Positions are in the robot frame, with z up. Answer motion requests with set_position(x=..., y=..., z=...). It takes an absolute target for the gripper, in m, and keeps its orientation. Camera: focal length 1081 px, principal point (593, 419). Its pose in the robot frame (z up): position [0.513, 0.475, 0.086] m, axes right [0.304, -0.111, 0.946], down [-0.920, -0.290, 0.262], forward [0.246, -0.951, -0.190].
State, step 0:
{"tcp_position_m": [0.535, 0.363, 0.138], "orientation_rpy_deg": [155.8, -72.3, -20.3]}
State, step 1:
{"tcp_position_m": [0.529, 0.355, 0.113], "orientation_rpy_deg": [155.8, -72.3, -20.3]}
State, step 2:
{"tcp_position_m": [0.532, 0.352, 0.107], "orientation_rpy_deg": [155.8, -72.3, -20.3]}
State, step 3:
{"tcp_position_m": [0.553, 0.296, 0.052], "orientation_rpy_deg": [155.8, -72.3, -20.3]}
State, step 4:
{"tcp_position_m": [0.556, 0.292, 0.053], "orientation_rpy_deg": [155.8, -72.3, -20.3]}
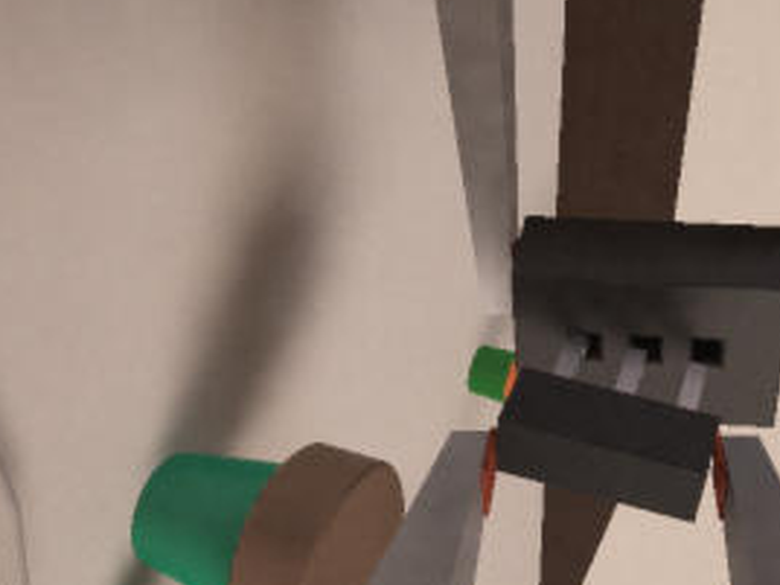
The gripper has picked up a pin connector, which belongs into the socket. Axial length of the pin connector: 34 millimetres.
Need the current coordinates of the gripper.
[0.556, 0.292, 0.053]
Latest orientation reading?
[155.8, -72.3, -20.3]
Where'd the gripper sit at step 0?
[0.535, 0.363, 0.138]
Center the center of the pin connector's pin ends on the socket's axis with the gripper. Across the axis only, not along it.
set_position(x=0.556, y=0.292, z=0.055)
